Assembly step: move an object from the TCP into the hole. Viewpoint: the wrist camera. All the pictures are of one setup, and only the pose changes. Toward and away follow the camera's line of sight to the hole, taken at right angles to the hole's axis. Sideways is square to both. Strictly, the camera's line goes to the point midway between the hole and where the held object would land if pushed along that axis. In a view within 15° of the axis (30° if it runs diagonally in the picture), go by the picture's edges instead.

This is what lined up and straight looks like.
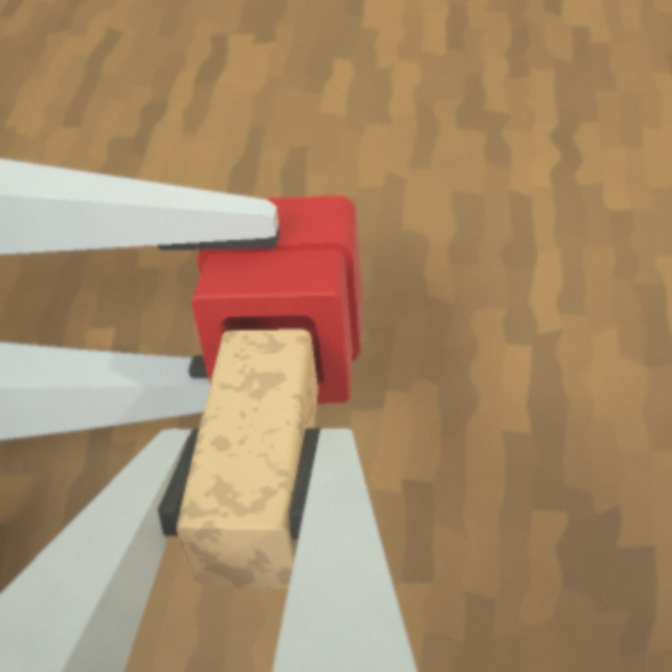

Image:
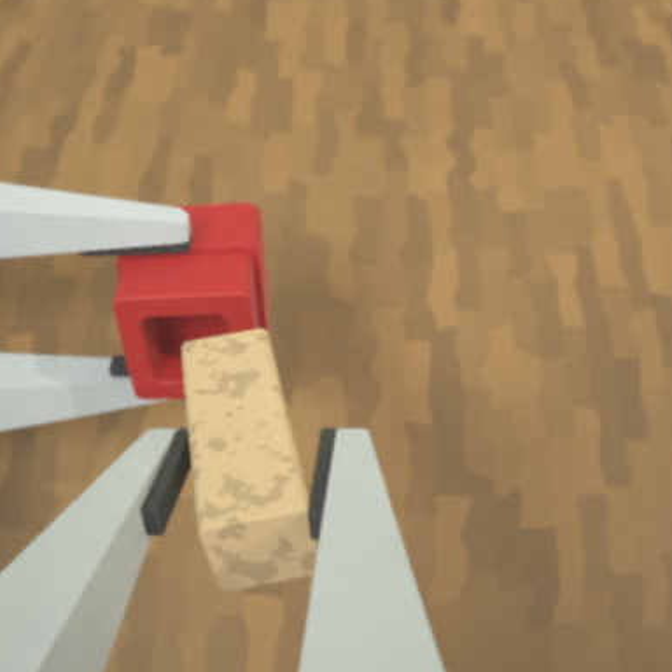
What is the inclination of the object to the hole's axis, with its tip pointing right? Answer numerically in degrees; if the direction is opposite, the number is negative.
-8
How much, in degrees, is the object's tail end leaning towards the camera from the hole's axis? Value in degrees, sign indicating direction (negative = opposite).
4
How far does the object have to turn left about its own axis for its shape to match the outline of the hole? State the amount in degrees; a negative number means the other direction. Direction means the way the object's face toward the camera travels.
-3
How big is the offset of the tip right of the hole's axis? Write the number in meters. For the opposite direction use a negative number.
0.008
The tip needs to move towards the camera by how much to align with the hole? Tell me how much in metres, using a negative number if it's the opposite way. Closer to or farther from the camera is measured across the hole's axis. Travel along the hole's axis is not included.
-0.006
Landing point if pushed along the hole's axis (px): [233, 328]
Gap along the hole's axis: 0.011 m

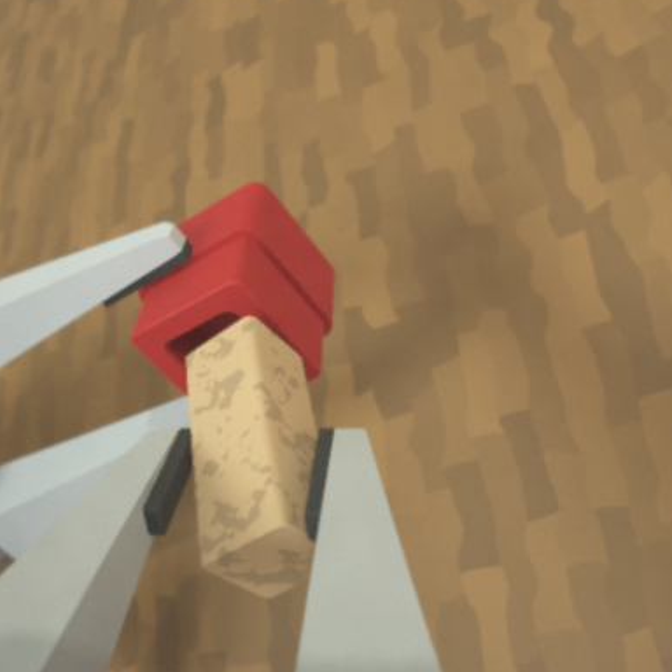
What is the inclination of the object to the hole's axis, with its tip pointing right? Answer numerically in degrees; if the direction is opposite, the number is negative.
-12
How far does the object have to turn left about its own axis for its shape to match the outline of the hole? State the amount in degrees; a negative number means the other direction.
-1
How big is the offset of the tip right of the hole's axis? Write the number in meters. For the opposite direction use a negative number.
0.003
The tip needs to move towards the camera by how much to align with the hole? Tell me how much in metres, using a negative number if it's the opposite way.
-0.003
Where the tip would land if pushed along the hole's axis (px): [246, 348]
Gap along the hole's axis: 0.003 m

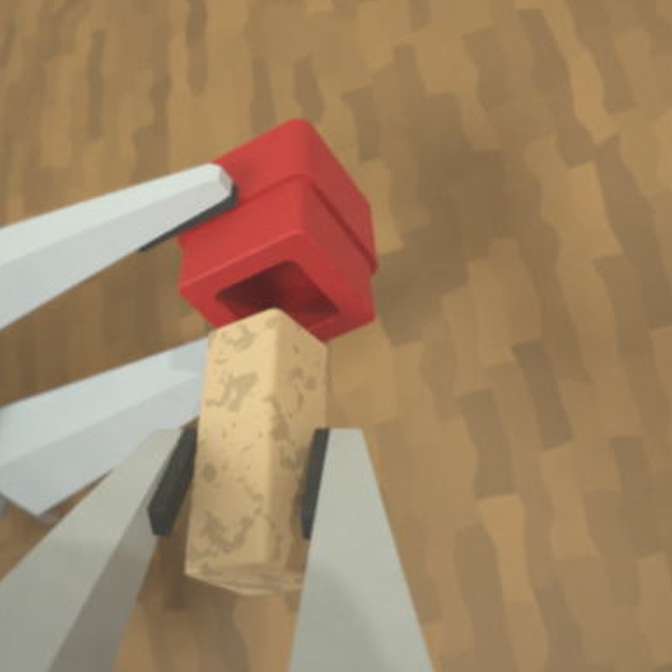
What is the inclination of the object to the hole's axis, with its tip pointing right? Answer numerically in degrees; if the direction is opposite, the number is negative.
3
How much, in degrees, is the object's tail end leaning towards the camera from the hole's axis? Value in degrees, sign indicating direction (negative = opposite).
-9
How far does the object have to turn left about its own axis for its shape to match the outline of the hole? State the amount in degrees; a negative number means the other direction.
-3
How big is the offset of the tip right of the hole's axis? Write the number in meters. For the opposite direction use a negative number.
-0.002
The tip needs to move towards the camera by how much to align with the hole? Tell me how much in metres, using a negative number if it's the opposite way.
0.002
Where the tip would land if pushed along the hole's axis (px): [268, 314]
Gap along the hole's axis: 0.006 m

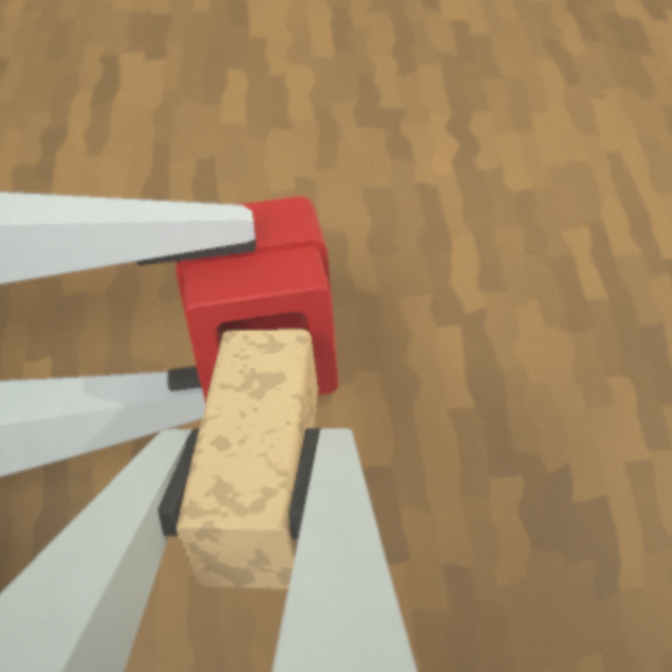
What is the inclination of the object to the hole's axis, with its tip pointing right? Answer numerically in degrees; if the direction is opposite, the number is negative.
13
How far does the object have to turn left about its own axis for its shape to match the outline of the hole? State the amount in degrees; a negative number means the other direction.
-1
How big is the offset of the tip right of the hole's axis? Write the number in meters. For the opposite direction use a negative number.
0.001
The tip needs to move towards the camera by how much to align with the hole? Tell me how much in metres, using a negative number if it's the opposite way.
-0.002
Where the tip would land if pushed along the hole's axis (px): [267, 343]
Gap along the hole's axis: 0.005 m

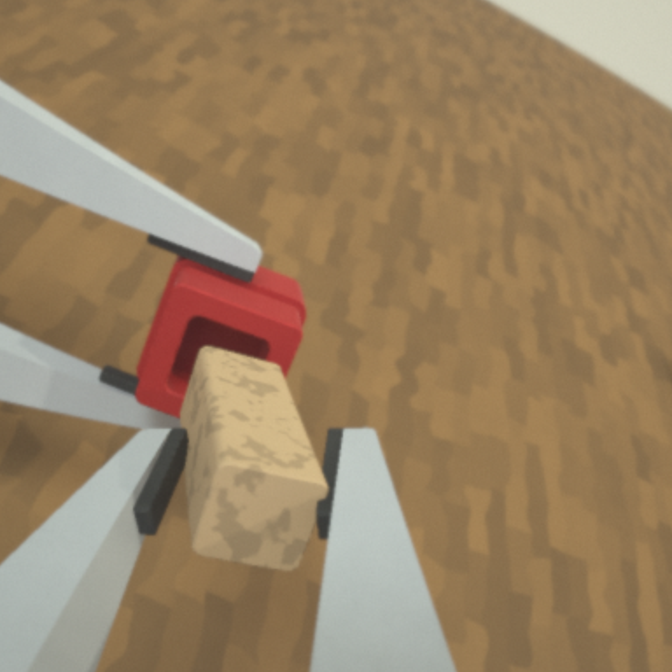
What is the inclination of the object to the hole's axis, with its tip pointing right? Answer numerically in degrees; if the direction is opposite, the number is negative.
-7
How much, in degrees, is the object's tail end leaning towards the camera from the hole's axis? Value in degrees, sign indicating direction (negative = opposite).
-1
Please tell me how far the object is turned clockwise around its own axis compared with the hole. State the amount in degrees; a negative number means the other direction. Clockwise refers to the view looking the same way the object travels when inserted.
-3
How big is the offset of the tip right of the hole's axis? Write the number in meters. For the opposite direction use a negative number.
0.003
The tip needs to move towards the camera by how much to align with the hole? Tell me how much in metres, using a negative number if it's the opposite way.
0.001
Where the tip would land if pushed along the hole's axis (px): [231, 375]
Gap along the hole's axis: 0.008 m

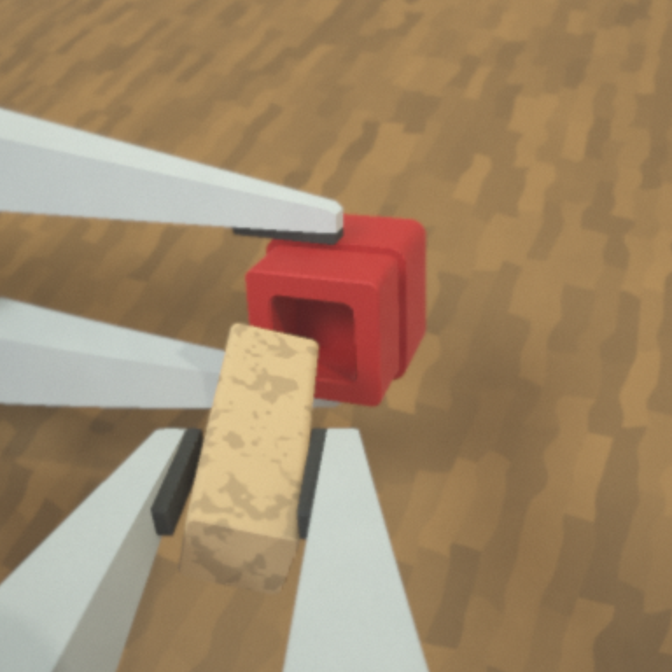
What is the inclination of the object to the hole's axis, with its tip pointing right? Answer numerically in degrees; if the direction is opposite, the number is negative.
-20
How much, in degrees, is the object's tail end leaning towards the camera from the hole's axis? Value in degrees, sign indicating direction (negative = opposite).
0
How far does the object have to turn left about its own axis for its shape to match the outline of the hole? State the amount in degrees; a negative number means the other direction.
18
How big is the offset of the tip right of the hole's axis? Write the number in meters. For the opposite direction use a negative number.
-0.003
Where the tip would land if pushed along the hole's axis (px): [291, 335]
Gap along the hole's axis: 0.011 m

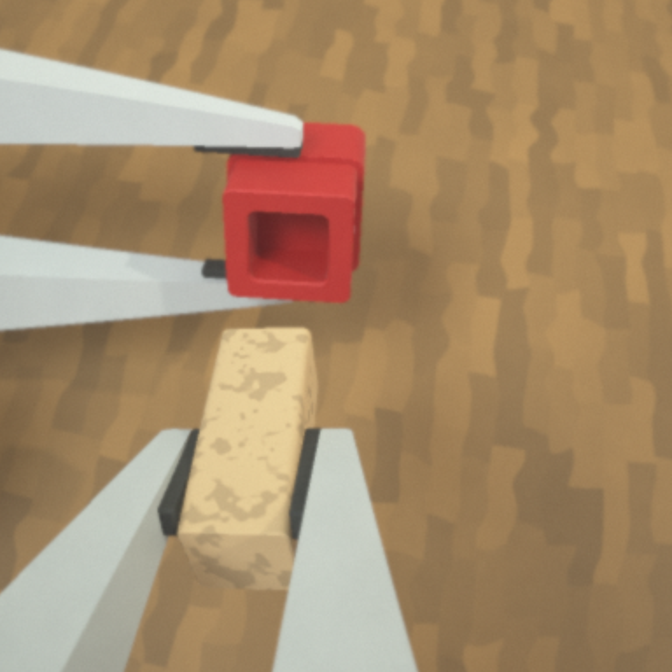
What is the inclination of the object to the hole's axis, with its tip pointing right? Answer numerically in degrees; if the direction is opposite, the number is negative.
0
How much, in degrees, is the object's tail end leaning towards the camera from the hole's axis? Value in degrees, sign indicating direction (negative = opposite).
-2
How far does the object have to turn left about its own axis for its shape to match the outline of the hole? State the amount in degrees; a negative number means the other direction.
-6
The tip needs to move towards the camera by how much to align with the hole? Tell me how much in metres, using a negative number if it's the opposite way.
0.004
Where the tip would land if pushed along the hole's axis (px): [287, 268]
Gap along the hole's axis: 0.027 m
